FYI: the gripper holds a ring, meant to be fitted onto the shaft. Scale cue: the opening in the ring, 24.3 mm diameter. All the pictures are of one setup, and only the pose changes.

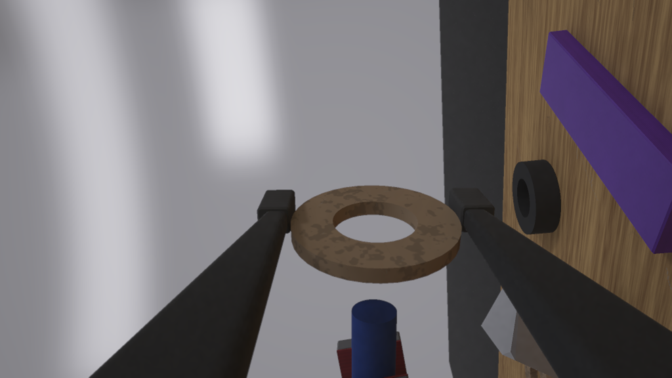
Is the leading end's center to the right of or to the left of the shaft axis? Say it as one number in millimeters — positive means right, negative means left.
0
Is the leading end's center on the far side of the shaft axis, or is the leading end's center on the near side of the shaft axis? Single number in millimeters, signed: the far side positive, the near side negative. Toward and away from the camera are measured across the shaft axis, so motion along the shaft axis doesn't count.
+6
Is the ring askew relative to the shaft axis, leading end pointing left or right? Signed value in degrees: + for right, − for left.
-1
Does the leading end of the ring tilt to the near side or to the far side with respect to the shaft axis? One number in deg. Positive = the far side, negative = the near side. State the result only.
+7
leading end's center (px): (374, 234)
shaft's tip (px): (374, 310)
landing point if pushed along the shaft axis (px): (373, 300)
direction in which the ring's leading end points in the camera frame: [0.01, 0.91, 0.42]

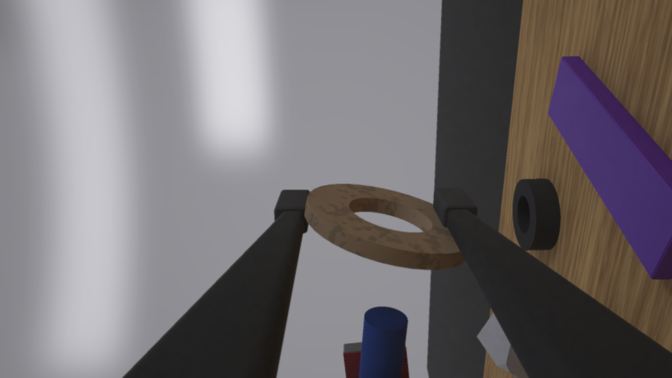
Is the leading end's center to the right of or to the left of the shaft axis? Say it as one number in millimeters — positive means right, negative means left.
-2
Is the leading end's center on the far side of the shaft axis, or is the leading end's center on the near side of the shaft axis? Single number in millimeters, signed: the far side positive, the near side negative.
+1
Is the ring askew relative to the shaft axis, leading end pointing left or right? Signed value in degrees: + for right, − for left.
-9
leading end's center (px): (386, 228)
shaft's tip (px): (386, 318)
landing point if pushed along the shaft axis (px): (378, 316)
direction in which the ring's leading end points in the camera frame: [-0.21, 0.93, 0.30]

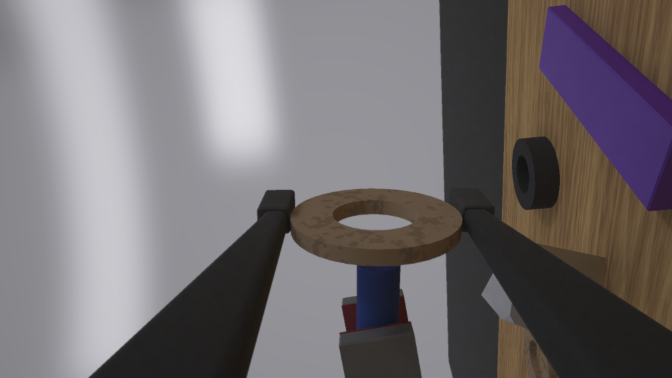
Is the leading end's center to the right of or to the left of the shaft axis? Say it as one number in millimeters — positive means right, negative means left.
-1
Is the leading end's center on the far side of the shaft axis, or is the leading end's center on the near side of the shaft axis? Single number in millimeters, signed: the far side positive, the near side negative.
-4
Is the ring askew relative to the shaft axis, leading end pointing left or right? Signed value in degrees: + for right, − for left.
0
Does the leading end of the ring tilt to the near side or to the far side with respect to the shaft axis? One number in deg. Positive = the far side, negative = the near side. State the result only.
0
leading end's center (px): (374, 229)
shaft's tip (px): (378, 260)
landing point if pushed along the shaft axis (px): (374, 267)
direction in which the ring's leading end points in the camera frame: [0.01, 0.95, 0.30]

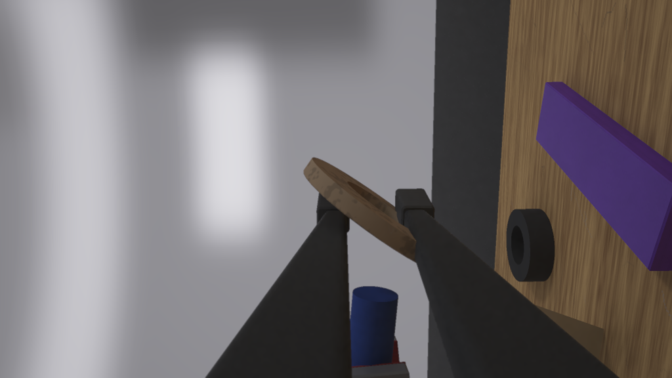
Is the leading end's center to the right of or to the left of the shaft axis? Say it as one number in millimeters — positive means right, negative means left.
-3
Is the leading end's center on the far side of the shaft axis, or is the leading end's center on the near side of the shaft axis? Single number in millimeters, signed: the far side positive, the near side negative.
0
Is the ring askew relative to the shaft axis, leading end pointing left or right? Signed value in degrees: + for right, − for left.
-30
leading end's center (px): (372, 219)
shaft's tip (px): (375, 293)
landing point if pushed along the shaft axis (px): (366, 292)
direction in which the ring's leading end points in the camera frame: [-0.57, 0.81, 0.12]

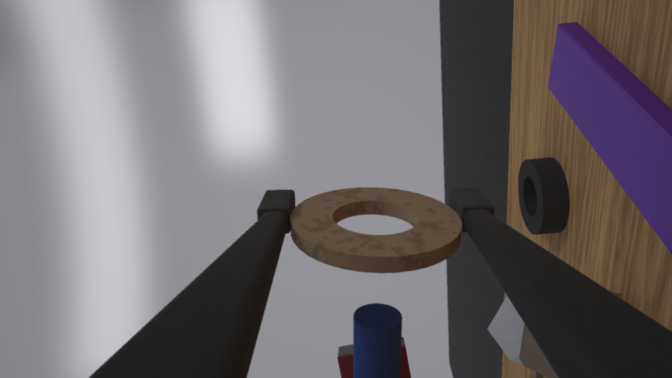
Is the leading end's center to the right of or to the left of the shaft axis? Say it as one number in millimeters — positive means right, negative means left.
-1
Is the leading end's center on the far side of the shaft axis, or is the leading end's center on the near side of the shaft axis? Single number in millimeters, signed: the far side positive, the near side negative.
+13
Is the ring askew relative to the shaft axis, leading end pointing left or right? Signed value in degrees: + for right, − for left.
-1
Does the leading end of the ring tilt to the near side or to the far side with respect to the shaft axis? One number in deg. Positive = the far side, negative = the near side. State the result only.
+3
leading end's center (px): (374, 231)
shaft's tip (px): (377, 315)
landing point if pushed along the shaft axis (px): (373, 291)
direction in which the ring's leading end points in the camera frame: [-0.01, 0.94, 0.35]

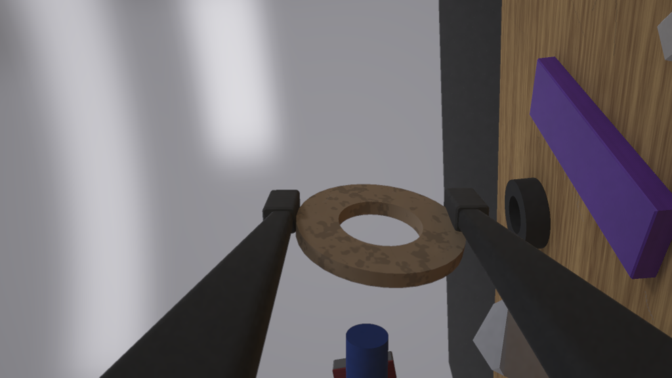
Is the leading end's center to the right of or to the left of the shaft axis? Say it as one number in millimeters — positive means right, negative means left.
+3
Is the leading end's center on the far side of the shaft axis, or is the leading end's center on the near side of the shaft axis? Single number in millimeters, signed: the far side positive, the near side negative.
0
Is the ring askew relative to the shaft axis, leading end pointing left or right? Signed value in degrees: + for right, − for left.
-6
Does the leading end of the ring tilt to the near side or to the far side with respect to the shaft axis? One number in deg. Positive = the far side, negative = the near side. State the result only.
+9
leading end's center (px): (378, 235)
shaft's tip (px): (367, 335)
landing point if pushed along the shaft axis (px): (377, 335)
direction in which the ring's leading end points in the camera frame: [-0.08, 0.89, 0.45]
